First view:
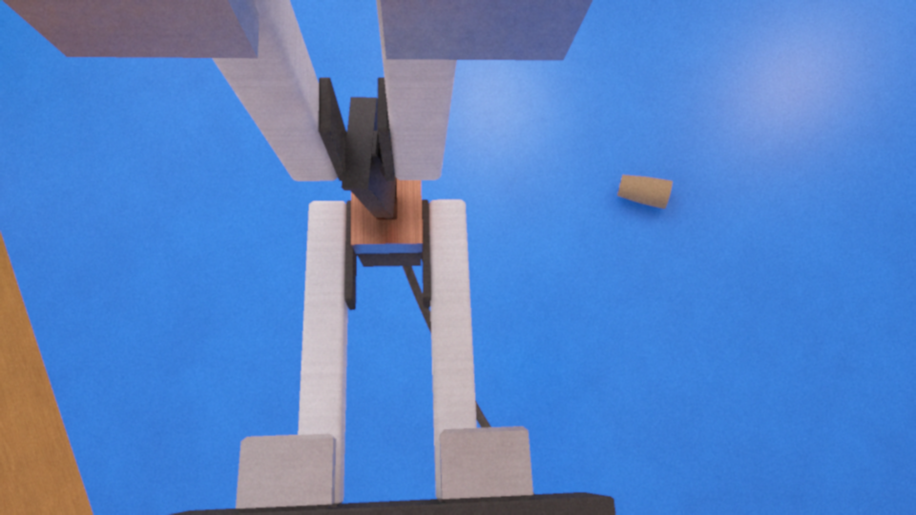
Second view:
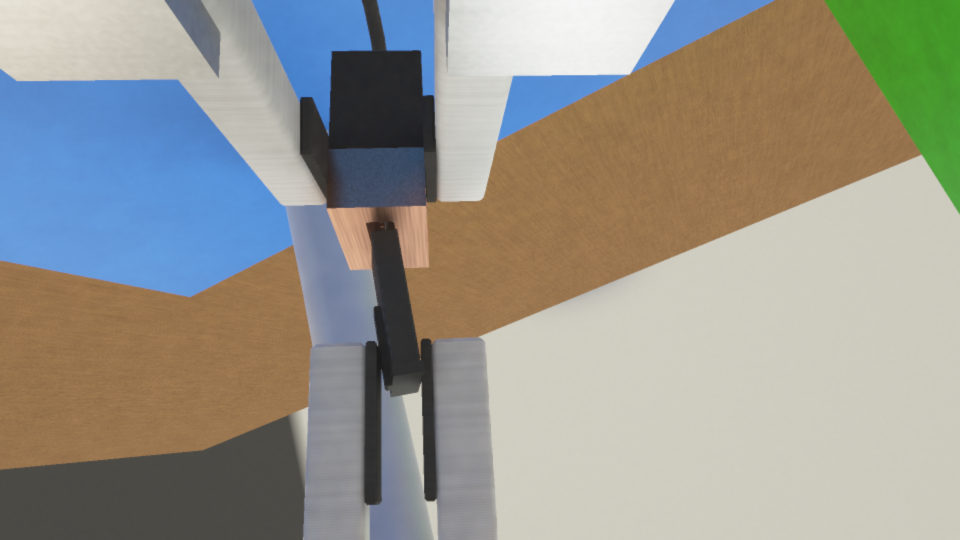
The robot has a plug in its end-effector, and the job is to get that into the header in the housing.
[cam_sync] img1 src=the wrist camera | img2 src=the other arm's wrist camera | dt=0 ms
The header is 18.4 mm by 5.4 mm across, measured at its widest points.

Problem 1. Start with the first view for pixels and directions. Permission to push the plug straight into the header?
Not yet. Tilt the plug's back end 8.4° to the right, pivoting on its leading end. Twist it 5.6° anticlockwise, as seen from its back end. Then slide it straight in.
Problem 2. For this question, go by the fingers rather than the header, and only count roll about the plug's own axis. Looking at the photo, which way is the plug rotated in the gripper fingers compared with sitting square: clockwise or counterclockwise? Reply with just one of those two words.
clockwise
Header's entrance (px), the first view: [386, 184]
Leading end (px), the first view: [386, 183]
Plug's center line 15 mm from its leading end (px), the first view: [373, 163]
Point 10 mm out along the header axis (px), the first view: [384, 171]
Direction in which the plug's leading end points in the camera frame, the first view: [0.08, 0.17, 0.98]
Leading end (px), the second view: [383, 248]
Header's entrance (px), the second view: [384, 241]
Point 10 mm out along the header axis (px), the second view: [384, 288]
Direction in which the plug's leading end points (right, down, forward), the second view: [-0.20, -0.92, 0.34]
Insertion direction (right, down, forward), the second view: [-0.06, -0.93, 0.35]
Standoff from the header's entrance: 1.5 mm
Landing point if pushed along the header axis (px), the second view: [383, 241]
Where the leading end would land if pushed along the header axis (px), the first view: [386, 184]
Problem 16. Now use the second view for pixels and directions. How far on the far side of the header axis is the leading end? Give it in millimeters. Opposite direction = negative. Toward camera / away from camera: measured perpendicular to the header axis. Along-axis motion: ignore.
-0.1
